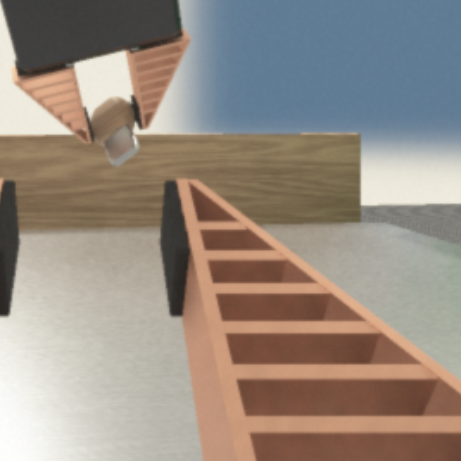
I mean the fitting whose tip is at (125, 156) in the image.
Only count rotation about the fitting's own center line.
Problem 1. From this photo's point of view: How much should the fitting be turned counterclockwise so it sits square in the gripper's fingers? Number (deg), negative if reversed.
-27
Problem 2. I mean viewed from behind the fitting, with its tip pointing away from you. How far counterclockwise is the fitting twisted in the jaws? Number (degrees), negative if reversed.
-27
